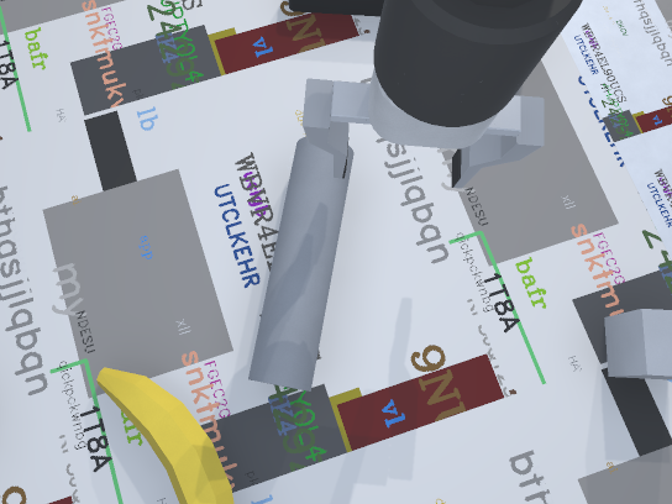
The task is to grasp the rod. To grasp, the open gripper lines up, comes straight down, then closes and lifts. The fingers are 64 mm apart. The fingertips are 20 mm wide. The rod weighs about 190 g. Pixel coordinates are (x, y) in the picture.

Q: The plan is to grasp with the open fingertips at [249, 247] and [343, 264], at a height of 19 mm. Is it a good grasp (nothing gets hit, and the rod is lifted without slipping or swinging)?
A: Yes
